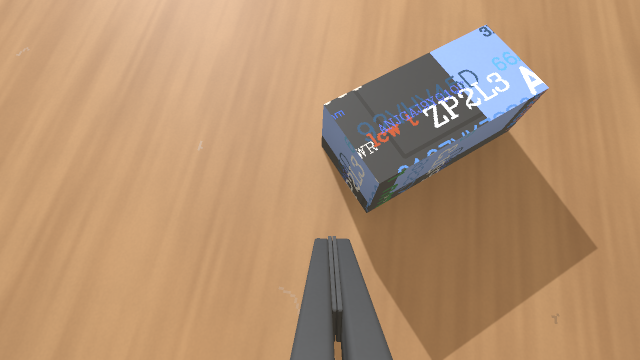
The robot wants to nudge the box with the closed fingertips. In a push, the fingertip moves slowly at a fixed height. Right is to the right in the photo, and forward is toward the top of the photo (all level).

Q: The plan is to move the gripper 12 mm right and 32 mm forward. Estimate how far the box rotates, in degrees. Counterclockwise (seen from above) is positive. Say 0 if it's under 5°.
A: -11

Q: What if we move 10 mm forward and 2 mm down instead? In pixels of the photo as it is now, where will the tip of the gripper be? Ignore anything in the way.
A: (330, 217)

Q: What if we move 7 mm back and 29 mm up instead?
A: (338, 249)

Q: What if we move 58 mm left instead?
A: (127, 248)

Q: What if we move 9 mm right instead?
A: (362, 249)

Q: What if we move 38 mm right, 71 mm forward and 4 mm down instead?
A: (431, 62)
